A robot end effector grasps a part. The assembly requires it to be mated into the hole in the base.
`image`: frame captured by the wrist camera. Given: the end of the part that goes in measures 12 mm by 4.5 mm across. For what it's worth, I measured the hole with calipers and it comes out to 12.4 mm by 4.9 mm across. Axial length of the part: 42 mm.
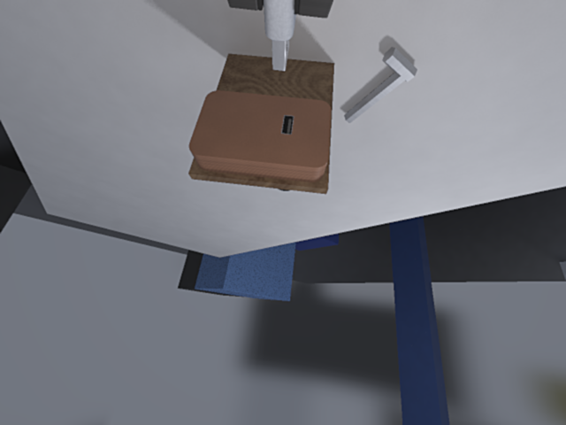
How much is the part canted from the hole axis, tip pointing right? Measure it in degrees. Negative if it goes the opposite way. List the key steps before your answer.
Tip at [281, 57]
10 mm back along its center line: [281, 29]
If it were straight, that would be at [281, 26]
The difference has a component of 0.2 px right
At about 3.08 px/mm, that's 0.2 / 3.08 = 0.1 mm
Its tail end leans asin(0.1 / 10) = 1° that way, so its tip points left
Answer: -1

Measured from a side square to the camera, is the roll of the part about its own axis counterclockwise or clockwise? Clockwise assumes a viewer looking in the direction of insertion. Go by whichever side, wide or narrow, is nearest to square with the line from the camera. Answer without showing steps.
Clockwise

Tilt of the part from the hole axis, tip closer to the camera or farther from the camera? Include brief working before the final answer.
If it were straight, the part would be seen about 57° from end-on
It's seen about 50° from end-on
Its tail end leans 57 - 50 = 7° closer to the camera, so its tip points farther from the camera
Answer: Farther

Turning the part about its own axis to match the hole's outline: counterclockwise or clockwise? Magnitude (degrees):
1 deg counterclockwise

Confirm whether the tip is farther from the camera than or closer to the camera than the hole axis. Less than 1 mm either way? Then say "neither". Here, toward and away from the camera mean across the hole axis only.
Closer

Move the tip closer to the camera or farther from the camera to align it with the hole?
Farther

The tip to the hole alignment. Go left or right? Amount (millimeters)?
3.5 mm right
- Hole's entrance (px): [287, 124]
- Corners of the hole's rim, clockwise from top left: [284, 115], [293, 116], [291, 134], [281, 133]
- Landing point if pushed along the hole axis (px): [280, 133]
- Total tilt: 7 deg
